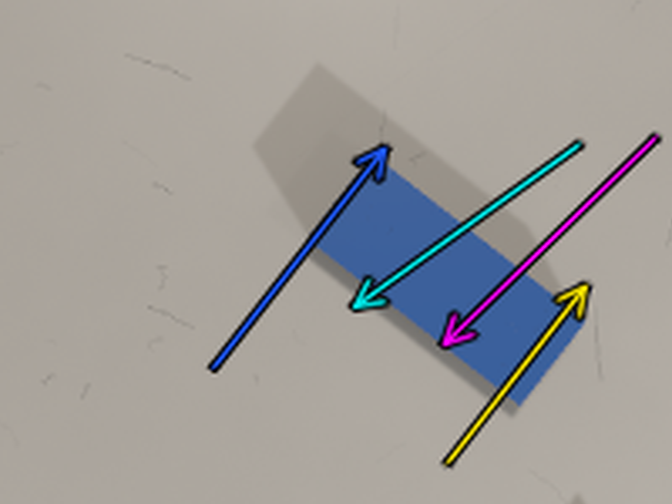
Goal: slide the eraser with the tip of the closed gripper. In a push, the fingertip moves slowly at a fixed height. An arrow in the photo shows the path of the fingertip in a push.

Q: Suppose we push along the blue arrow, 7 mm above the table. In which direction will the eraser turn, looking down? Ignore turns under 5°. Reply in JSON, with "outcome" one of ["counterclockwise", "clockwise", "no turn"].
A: {"outcome": "clockwise"}
